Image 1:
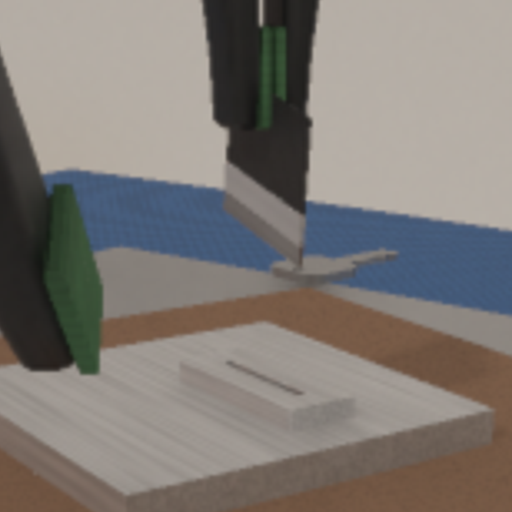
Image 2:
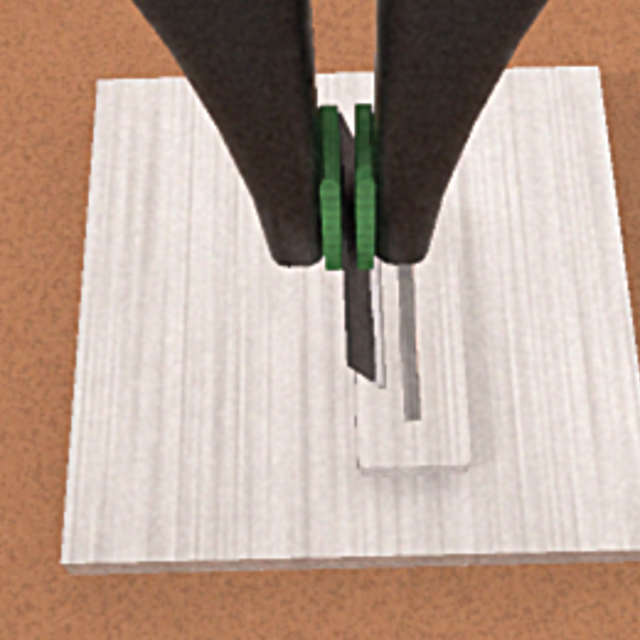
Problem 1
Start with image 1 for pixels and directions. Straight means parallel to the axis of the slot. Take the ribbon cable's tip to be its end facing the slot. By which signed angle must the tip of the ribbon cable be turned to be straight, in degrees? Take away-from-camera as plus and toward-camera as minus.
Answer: -17°
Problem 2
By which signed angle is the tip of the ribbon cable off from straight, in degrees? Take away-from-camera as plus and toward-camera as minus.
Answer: +17°
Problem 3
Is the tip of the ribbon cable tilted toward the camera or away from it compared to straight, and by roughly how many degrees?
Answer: Away from the camera, 17°
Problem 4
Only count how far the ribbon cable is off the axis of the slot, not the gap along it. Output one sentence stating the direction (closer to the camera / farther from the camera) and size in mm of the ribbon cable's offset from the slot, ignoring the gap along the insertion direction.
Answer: The ribbon cable is 7.4 mm closer to the camera.
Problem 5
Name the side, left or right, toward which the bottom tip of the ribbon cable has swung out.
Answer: left
